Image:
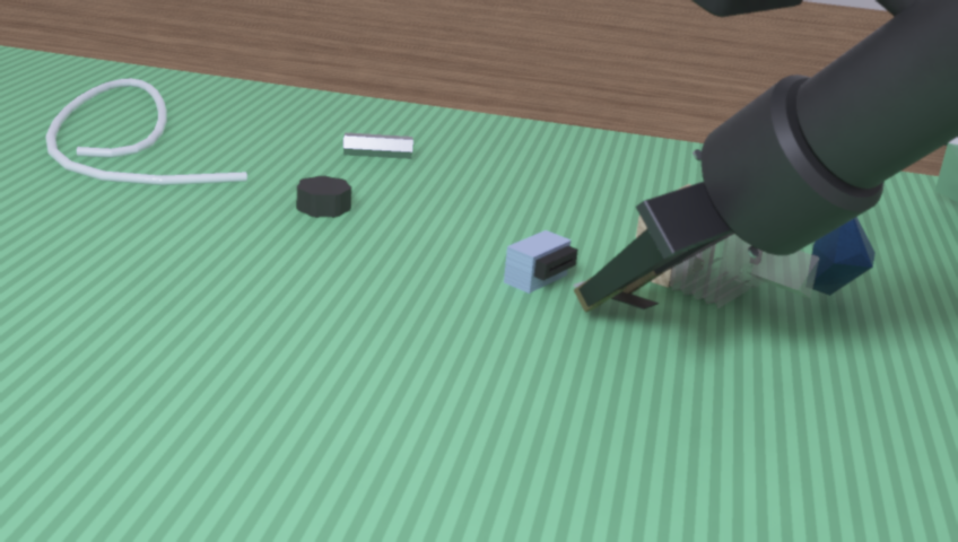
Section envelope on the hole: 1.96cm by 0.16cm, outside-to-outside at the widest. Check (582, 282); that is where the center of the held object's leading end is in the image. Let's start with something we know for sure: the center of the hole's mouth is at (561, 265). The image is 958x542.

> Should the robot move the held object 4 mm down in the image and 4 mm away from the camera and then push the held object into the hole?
Not yet. That move goes the wrong way. Tilt the held object's back end 3° down in the image and 7° toward the camera, pivoting on its tip. Roll it 13° counterclockwise, as seen from its back end. Shift the held object 4 mm up in the image and 4 mm away from the camera. Then slide it straight in.

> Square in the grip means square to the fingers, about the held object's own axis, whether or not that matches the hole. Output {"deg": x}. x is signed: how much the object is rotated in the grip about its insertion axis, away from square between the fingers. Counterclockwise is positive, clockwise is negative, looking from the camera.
{"deg": -13}

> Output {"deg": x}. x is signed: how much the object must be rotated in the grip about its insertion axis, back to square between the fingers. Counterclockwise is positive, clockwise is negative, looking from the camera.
{"deg": 13}

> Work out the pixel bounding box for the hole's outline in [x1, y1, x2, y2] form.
[549, 258, 573, 272]

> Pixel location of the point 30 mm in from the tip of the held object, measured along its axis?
(638, 302)

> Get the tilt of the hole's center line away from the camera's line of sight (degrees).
60°

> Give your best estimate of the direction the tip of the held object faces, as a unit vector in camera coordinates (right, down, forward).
[-0.84, -0.29, 0.45]

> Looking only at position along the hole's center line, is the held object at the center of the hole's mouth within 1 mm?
no

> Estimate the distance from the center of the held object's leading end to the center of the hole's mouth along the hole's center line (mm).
16 mm

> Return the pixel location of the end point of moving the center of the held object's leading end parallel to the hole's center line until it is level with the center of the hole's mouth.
(554, 271)
